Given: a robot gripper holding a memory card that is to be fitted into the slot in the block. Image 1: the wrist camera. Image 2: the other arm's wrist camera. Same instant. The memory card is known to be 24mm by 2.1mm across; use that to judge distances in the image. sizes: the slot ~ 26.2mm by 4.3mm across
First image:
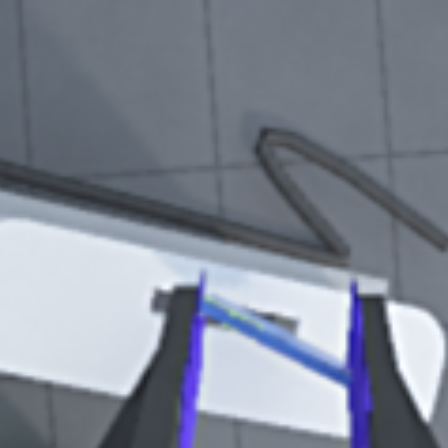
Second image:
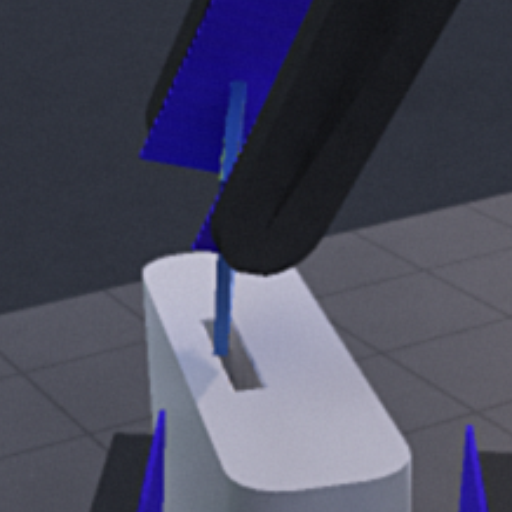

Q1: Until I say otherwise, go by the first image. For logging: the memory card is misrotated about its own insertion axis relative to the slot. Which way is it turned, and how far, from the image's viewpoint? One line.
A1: clockwise 15 degrees
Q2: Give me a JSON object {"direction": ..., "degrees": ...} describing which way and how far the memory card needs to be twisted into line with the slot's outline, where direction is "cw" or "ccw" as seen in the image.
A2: {"direction": "ccw", "degrees": 15}
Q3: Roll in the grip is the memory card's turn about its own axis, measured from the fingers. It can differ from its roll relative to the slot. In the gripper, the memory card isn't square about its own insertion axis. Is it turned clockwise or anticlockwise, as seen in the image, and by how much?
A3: clockwise, 25°
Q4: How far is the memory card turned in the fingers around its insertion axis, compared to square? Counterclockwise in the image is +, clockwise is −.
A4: -25°
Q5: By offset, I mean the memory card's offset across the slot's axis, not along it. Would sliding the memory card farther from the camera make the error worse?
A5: Yes
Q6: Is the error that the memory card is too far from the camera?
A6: Yes
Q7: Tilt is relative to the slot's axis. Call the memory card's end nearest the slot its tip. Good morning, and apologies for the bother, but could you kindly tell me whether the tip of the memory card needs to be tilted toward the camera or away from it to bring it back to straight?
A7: Toward
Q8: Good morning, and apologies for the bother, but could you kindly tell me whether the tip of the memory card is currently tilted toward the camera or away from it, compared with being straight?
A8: Away
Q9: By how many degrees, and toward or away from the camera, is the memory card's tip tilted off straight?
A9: 18 degrees, away from the camera.
